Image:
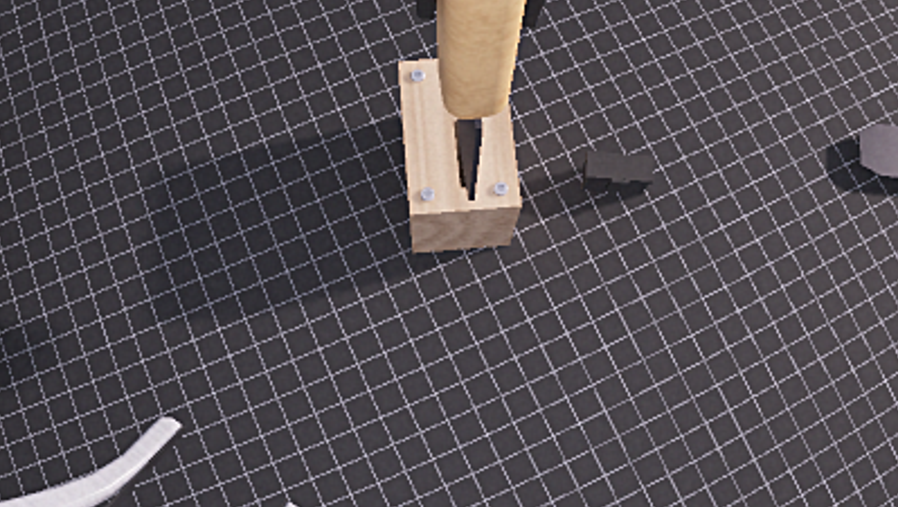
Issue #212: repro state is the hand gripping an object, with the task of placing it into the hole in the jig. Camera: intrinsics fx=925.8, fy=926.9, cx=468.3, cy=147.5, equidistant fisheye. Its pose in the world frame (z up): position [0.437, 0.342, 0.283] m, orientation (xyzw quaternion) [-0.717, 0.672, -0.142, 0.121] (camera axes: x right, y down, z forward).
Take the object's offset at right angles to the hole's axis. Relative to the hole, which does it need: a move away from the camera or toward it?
away

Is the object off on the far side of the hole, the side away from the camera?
No
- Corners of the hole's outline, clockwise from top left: [453, 120], [461, 119], [468, 187], [460, 188]

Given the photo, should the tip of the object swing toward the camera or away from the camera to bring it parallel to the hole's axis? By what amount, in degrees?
Toward, 1 degree
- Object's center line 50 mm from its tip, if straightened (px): [473, 94]
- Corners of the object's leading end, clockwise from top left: [460, 150], [462, 149], [470, 196], [467, 196]

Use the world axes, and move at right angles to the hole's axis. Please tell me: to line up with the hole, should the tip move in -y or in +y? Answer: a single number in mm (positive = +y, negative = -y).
+1.3

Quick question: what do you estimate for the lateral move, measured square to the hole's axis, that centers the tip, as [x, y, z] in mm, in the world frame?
[13.7, 1.3, 0.0]
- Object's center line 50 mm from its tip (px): [471, 98]

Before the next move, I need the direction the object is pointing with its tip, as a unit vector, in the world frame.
[0.02, -0.01, -1.00]

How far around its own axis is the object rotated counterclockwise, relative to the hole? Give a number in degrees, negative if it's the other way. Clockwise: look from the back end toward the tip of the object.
+3

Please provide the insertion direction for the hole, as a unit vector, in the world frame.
[0.00, 0.00, -1.00]
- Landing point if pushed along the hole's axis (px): [462, 197]
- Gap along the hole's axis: 21.1 mm
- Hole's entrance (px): [460, 153]
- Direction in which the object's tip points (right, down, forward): [-0.03, 0.35, 0.94]
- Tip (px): [465, 173]

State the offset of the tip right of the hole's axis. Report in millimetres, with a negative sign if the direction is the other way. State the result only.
+1.7

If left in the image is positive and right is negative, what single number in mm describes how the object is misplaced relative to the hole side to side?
-1.7 mm
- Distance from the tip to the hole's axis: 13.8 mm
